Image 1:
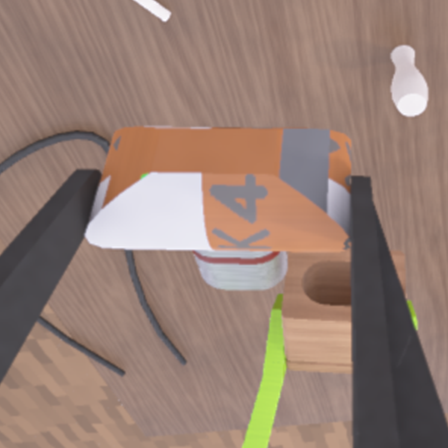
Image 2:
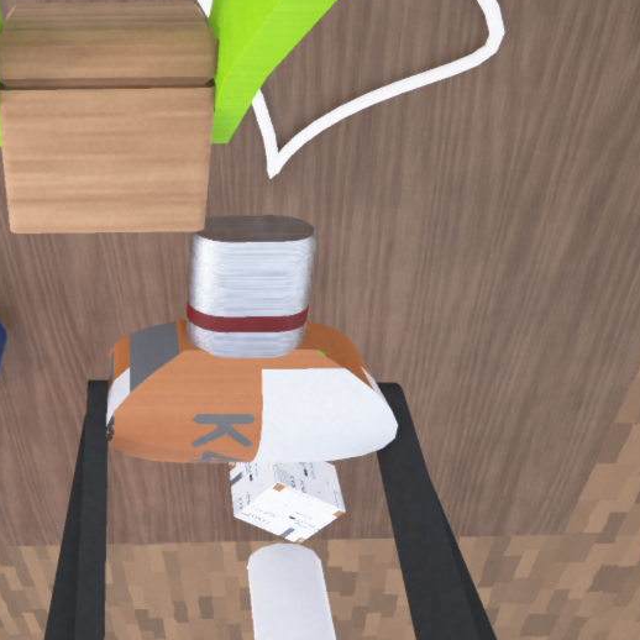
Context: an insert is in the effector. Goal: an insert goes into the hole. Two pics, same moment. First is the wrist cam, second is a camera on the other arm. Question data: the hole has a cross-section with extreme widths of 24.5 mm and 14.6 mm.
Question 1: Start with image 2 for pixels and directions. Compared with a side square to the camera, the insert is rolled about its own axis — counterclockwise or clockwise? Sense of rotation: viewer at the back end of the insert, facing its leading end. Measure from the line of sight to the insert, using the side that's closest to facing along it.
clockwise
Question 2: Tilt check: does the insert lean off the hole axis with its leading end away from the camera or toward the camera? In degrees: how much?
away, 6.2°
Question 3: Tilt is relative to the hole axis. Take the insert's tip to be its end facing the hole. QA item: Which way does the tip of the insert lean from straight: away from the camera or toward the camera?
The tip leans 6.2° away from the camera.
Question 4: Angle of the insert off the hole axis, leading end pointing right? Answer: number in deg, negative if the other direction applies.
-1.7
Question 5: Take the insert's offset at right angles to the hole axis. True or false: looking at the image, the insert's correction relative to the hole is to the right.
False
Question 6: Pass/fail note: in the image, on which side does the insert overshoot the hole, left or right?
Right
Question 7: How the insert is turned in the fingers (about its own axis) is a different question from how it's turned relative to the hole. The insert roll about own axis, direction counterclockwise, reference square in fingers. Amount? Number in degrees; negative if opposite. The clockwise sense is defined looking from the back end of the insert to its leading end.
0.1
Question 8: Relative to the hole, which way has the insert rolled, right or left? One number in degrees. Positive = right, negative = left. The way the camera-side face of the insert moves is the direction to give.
-1.5
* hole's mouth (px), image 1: (345, 283)
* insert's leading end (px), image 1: (244, 267)
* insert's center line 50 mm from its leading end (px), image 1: (217, 159)
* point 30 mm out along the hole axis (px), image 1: (348, 217)
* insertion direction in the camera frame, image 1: [0.00, 0.68, 0.73]
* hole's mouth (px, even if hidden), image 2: (106, 201)
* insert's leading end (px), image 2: (253, 228)
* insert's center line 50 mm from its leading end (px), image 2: (236, 433)
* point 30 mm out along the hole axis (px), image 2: (108, 329)
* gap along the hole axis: 5.9 mm
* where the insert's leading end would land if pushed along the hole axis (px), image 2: (256, 200)
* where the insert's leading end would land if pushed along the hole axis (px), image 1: (246, 278)
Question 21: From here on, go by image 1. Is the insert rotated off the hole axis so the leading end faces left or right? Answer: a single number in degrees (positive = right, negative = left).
1.8
